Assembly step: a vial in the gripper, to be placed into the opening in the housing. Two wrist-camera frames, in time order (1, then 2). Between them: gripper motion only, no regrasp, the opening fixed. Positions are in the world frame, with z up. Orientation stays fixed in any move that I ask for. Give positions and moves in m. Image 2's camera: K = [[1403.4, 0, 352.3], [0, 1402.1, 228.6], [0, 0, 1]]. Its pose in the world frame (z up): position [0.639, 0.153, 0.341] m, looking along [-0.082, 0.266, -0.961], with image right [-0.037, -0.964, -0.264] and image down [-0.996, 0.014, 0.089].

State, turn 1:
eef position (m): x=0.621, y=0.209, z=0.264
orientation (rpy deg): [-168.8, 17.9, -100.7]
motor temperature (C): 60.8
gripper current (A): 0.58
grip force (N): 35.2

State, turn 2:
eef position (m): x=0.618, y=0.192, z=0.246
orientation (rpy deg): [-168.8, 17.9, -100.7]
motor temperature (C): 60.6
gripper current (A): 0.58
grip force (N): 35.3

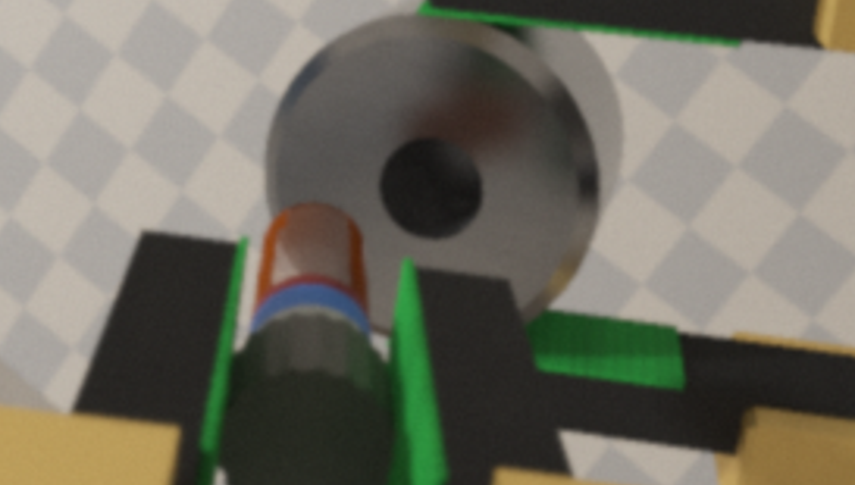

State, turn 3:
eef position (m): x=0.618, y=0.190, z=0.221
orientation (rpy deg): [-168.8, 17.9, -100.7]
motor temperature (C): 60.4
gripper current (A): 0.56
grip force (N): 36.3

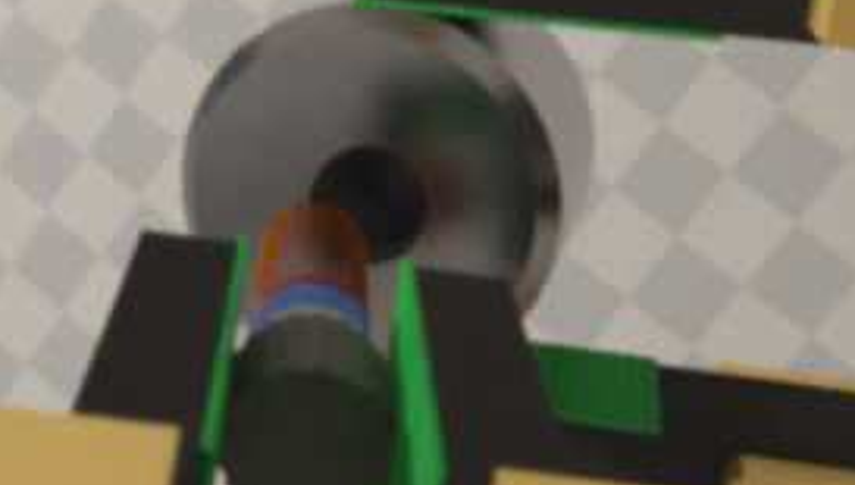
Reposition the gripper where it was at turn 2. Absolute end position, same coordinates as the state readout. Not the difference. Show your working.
Now at x=0.618, y=0.190, z=0.221
Move by x=0.000, y=0.002, z=0.025
x: 0.618 + 0.000 = 0.618
y: 0.190 + 0.002 = 0.192
z: 0.221 + 0.025 = 0.246
=> x=0.618, y=0.192, z=0.246
